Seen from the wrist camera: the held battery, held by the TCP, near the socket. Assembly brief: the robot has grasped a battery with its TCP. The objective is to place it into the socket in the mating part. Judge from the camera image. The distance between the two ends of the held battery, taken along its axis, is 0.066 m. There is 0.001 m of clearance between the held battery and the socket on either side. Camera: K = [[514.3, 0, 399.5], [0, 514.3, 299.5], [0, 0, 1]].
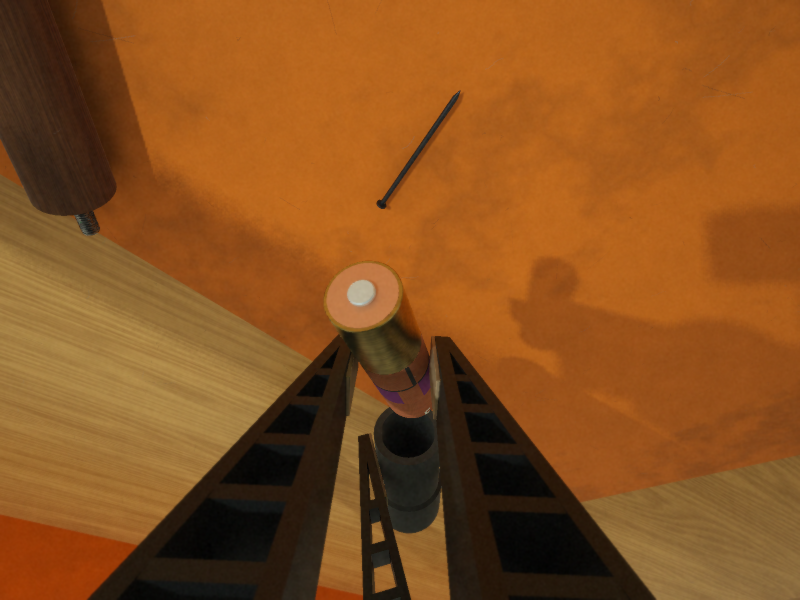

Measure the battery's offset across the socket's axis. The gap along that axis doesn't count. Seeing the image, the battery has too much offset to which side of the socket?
The right
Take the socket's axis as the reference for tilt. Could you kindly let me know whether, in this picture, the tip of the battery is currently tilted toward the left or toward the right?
The tip is tilted toward the right.
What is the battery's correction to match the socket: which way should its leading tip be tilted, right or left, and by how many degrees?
Left, 10 degrees
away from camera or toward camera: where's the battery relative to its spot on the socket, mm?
toward camera, 1.8 mm
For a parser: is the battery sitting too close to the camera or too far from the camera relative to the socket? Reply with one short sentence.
It is too close to the camera.
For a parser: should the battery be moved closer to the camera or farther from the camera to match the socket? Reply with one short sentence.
It should be moved farther from the camera.
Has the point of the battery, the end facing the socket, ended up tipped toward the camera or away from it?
Away from it
